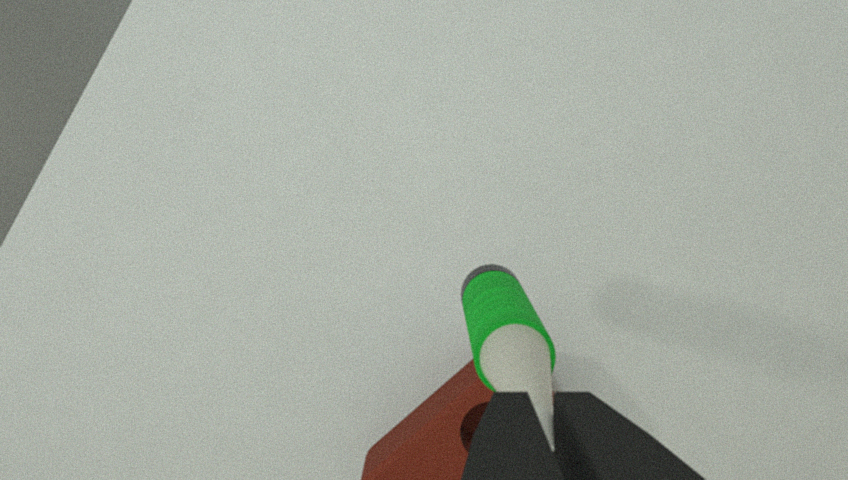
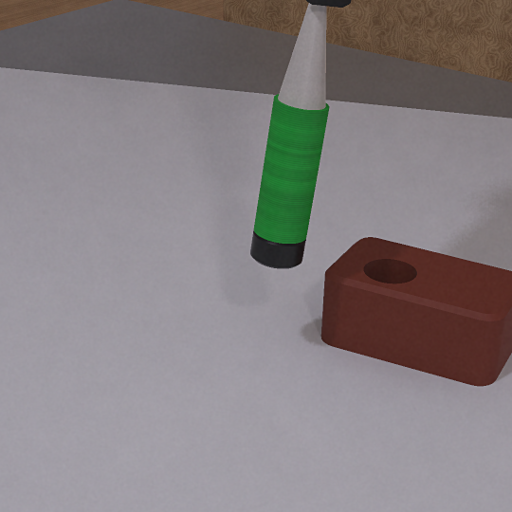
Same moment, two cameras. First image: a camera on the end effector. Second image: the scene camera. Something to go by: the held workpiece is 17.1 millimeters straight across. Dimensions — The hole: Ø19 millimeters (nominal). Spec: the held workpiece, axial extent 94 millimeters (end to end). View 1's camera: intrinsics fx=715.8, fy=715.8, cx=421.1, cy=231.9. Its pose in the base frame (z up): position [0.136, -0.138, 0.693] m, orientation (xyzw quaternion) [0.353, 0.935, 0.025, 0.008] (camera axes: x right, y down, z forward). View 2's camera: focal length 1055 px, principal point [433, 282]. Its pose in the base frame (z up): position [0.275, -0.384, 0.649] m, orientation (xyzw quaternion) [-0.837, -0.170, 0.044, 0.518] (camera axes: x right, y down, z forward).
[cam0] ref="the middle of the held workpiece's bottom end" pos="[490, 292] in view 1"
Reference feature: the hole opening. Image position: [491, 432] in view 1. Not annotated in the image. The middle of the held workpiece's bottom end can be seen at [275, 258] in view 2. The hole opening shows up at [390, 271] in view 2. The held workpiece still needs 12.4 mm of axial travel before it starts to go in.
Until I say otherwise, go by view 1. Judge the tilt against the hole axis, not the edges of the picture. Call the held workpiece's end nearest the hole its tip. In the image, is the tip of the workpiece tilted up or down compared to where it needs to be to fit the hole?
up
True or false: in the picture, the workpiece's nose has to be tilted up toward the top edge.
False
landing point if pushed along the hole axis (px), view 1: [486, 287]
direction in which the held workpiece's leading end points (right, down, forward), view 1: [0.00, -0.17, 0.99]
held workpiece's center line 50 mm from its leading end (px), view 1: [512, 352]
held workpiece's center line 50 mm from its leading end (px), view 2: [300, 112]
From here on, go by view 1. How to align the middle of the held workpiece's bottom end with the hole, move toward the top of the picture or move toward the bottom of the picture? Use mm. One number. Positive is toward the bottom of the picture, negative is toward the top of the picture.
44.2
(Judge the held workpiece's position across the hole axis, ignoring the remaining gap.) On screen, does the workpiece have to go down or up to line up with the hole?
Down
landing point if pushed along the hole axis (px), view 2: [274, 292]
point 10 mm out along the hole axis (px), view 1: [494, 443]
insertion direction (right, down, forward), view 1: [0.00, -0.05, 1.00]
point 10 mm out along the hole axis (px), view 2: [392, 245]
